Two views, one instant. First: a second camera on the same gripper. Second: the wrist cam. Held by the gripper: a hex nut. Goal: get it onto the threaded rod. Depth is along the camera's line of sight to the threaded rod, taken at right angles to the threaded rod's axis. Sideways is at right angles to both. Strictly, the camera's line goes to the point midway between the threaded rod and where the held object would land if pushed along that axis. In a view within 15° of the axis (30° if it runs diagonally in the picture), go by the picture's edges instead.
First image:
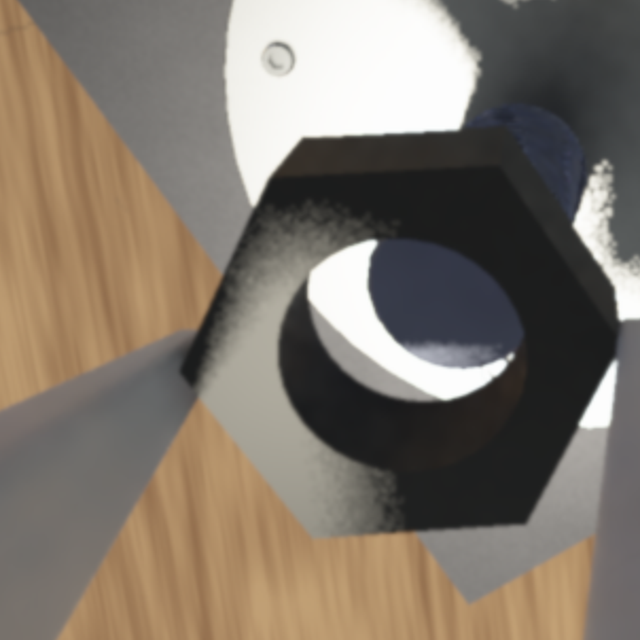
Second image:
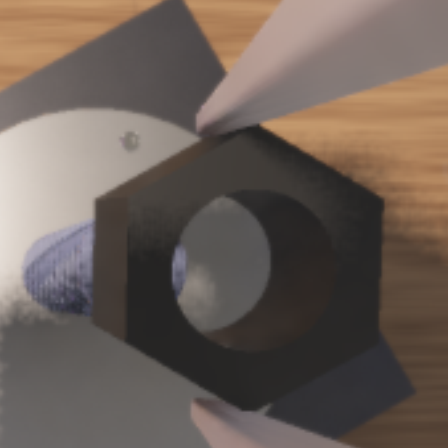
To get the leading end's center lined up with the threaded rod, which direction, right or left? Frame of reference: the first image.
right

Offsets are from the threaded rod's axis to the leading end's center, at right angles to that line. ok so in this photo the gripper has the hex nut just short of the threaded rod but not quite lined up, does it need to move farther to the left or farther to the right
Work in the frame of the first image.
farther to the right

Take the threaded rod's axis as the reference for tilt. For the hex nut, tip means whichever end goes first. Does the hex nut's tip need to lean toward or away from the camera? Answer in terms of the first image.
It needs to lean toward the camera.

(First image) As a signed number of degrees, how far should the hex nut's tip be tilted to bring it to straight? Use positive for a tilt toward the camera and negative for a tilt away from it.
+3°

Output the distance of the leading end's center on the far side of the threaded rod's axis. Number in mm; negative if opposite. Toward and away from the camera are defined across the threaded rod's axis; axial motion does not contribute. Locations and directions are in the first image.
-3.7

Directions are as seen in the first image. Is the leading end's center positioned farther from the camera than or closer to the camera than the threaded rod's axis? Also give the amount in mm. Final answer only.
3.7 mm closer

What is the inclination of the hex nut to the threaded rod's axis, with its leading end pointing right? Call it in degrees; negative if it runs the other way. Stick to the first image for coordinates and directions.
-5

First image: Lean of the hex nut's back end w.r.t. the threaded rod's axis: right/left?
right
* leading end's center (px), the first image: [420, 298]
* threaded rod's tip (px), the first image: [456, 287]
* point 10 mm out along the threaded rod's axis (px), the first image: [440, 316]
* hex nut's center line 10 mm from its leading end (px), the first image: [410, 331]
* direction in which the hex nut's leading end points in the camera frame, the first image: [-0.07, -0.31, 0.95]
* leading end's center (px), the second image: [200, 262]
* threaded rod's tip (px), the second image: [132, 265]
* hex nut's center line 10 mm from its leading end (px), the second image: [230, 267]
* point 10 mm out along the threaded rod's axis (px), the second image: [152, 264]
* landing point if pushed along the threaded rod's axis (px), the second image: [158, 265]
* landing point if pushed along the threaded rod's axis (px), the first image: [451, 246]

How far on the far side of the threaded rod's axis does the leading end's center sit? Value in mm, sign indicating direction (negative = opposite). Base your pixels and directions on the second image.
4.5

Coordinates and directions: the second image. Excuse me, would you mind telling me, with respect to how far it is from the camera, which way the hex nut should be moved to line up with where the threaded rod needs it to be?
Nearer the camera
